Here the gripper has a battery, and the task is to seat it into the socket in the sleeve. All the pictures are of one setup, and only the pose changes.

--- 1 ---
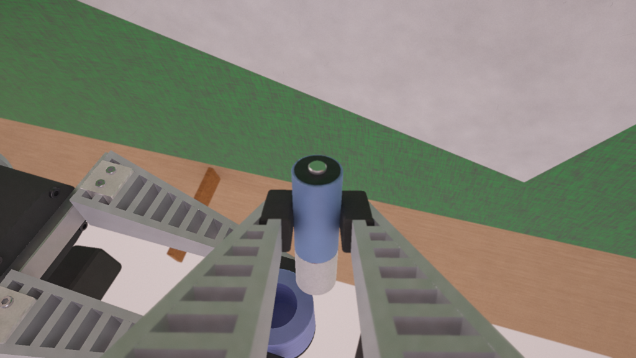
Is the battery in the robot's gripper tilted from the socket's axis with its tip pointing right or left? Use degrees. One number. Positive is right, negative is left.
-5
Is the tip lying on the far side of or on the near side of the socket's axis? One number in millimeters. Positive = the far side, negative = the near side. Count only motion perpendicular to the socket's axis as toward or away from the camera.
1

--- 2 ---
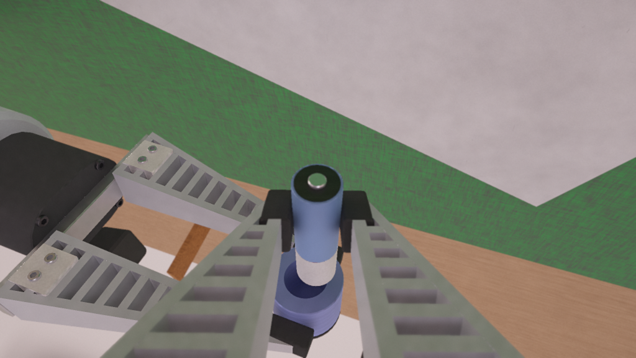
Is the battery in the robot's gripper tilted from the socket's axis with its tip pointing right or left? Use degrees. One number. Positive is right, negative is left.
0
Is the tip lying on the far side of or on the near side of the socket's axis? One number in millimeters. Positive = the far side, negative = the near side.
-2

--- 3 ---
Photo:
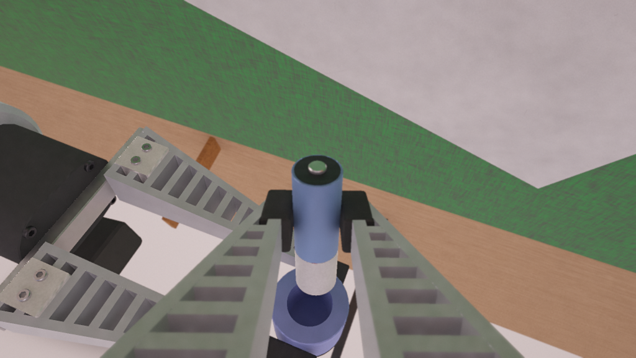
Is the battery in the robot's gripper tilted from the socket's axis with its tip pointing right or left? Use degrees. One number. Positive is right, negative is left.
3
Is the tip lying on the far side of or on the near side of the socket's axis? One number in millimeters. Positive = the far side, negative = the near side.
5

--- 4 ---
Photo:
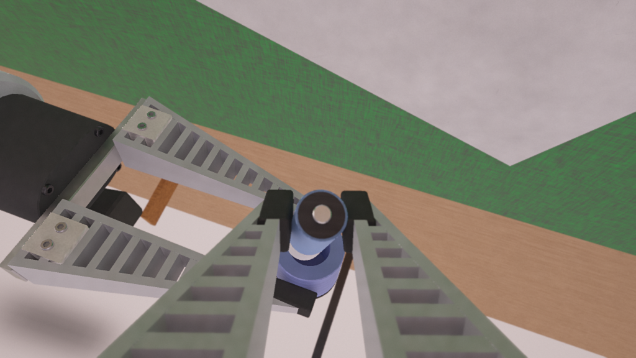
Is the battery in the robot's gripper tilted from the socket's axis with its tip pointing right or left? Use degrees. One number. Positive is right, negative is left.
-5
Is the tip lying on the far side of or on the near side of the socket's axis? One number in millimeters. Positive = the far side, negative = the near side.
-4

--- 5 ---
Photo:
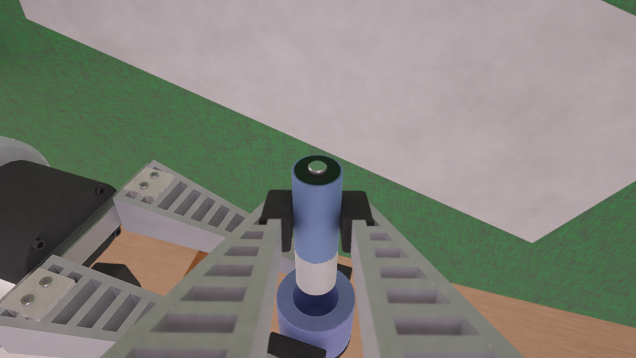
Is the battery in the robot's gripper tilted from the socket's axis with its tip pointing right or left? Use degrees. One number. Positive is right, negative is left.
0
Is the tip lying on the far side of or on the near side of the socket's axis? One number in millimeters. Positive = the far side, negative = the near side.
0

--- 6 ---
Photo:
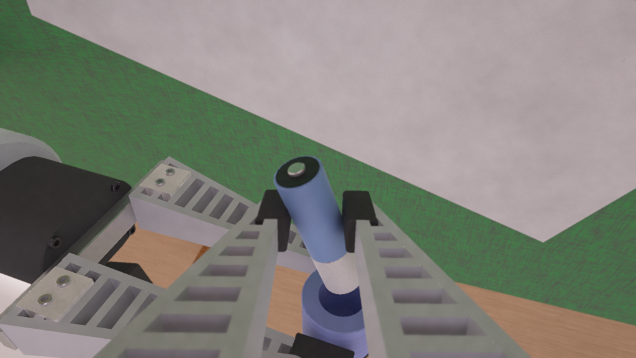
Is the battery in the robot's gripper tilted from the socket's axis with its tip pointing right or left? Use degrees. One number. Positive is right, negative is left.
18
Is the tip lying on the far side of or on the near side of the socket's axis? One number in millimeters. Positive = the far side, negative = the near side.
2

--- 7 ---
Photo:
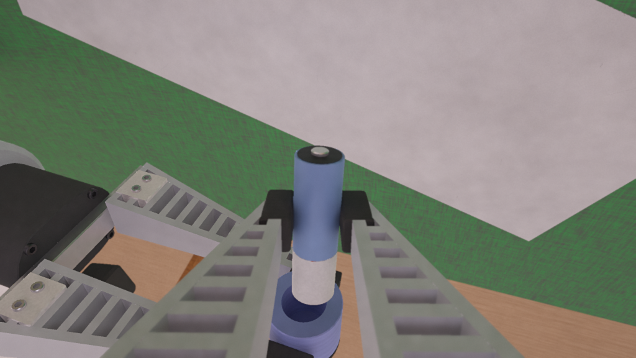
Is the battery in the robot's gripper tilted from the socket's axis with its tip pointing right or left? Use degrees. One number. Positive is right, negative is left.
-2
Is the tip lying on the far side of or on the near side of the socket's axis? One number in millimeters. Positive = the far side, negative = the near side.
-6

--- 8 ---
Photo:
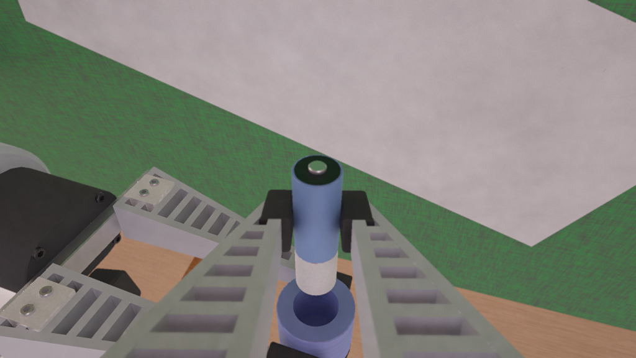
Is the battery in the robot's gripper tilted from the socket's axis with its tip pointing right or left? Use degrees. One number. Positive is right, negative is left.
0
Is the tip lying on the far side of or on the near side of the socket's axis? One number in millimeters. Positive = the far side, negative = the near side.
2
